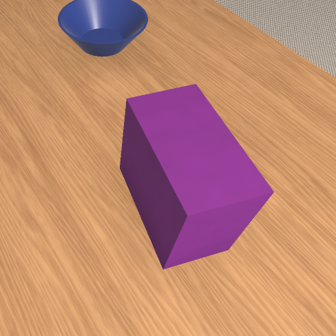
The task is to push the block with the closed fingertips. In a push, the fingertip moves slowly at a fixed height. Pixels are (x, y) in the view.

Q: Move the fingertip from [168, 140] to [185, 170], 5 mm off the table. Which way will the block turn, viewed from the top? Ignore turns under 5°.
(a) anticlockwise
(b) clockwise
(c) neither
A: b
